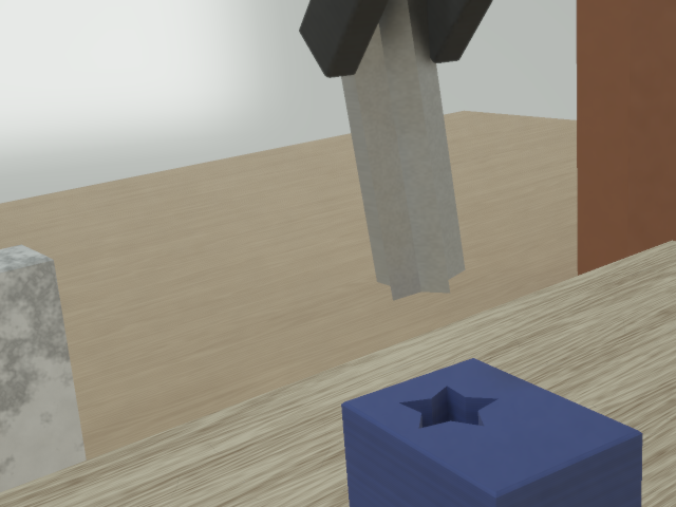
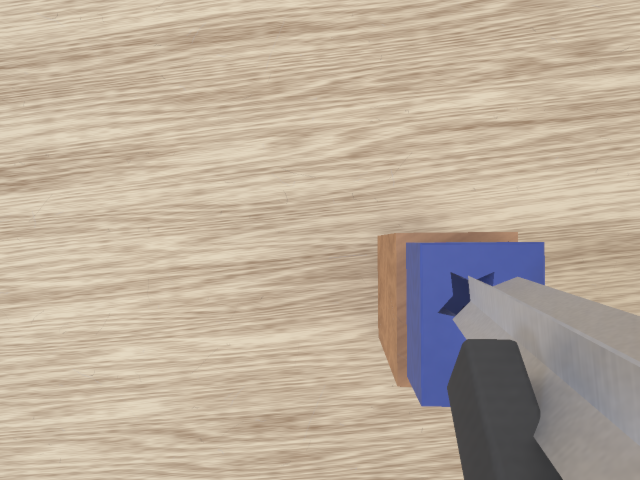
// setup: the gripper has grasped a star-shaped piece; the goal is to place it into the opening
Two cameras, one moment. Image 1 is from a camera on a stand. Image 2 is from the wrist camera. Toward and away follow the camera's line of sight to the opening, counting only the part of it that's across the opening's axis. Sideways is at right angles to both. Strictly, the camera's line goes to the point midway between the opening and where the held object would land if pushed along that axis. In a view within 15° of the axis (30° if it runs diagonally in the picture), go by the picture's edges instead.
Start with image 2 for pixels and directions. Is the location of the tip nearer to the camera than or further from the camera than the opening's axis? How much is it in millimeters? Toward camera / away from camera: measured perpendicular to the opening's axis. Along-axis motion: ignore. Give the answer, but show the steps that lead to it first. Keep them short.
Image 2: tip at [492, 308], opening at [472, 301]
Image 1: tip at [421, 281], opening at [449, 407]
Let g be the gap along the axis, d the offset away from image 2's camera, and s the offset downward in image 2
s ≈ -0.5 mm
In image 2 it looks 5.4 mm out along the axis: 0.31 g + 0.95 d + 0.01 s = 5.4
In image 1 it looks 29.5 mm out along the axis: 0.9 g + 0.09 d - 0.42 s = 29.5
Solving: g = 33.1 mm, d = -5.1 mm
So: nearer, 5.1 mm
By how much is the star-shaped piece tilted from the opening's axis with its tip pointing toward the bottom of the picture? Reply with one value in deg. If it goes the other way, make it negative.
-3
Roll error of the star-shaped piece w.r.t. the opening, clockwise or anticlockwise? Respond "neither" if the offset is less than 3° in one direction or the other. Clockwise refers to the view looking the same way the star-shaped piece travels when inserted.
neither
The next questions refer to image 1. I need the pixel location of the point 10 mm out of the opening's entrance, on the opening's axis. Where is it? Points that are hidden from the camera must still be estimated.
[447, 370]
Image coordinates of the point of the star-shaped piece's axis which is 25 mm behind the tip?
[405, 180]
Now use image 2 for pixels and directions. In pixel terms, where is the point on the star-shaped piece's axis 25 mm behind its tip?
[517, 327]
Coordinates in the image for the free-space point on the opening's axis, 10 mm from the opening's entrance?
[481, 305]
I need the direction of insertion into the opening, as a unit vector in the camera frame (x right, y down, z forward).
[0.05, 0.00, 1.00]
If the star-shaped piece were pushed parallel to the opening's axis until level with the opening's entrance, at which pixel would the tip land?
[459, 293]
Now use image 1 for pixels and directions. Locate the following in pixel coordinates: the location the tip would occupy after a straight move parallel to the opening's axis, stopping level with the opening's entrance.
[427, 409]
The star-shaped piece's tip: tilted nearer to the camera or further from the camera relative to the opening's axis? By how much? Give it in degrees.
further, 5°
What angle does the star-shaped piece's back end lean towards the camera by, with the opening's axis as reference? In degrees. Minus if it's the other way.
5
